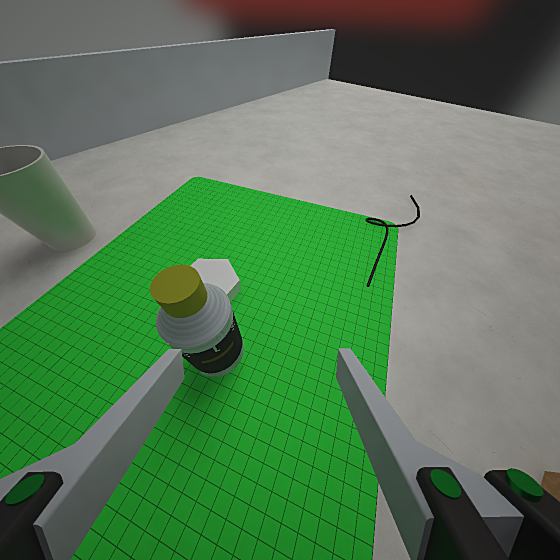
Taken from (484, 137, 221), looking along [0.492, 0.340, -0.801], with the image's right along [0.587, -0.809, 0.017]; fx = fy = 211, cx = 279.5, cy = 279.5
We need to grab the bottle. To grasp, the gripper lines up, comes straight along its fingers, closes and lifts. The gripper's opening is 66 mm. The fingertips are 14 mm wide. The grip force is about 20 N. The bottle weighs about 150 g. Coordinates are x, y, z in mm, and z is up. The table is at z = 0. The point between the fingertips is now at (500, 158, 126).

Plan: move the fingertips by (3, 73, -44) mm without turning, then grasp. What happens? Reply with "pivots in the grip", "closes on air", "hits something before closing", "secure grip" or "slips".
secure grip
